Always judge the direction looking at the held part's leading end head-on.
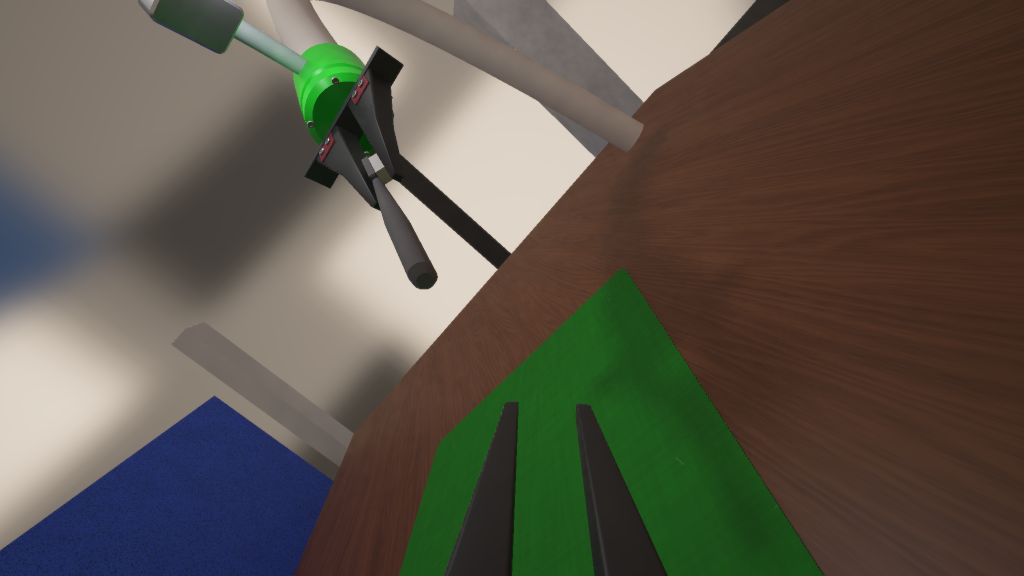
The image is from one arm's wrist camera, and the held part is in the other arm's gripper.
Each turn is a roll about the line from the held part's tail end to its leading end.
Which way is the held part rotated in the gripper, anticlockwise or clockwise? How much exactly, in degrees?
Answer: 26 degrees clockwise

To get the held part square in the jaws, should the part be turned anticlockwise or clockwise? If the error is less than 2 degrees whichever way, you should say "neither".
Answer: Anticlockwise
